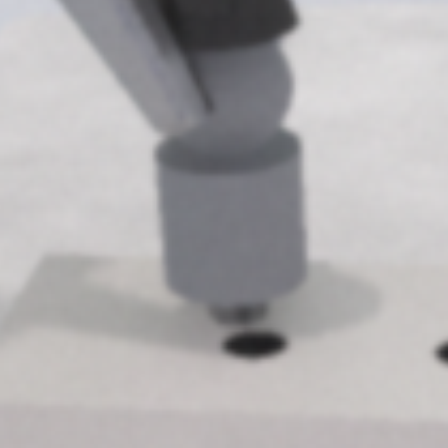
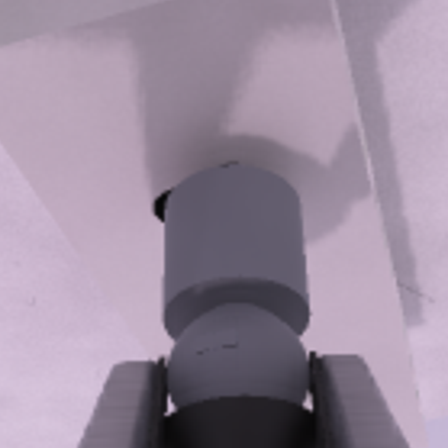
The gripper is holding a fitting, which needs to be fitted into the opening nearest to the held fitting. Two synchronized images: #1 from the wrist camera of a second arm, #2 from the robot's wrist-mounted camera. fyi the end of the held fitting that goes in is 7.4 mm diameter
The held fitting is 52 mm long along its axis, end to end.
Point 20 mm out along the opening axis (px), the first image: (247, 182)
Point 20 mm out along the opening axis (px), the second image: (186, 335)
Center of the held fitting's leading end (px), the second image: (232, 180)
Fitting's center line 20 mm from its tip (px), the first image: (228, 157)
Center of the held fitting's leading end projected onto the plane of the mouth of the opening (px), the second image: (231, 179)
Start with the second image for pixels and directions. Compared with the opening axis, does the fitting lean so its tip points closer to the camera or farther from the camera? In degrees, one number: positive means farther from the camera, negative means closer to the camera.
-0.1
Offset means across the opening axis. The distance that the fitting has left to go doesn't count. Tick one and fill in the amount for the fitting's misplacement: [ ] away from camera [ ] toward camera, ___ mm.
Toward camera, 5.0 mm
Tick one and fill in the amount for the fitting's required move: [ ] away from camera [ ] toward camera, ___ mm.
Away from camera, 5.0 mm
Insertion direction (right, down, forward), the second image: [-0.05, -0.83, 0.55]
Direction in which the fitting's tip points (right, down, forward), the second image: [-0.02, -0.83, 0.55]
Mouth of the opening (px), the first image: (255, 344)
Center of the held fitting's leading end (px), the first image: (238, 313)
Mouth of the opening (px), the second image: (182, 207)
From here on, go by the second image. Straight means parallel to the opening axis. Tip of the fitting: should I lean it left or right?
Left.
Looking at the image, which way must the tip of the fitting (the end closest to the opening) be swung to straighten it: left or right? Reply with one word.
left
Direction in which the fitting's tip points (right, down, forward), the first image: [0.10, 0.86, 0.51]
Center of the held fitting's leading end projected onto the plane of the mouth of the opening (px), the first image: (238, 315)
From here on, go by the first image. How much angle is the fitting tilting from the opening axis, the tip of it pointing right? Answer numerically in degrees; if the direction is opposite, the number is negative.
0.7
